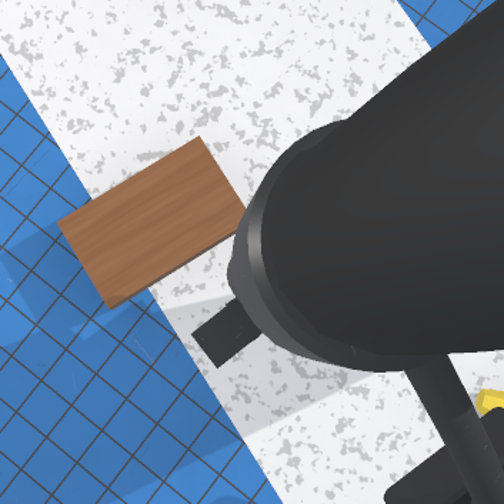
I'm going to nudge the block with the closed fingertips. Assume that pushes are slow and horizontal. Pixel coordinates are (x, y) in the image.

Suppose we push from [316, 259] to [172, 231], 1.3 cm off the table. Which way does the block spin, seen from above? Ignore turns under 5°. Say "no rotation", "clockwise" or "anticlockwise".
anticlockwise
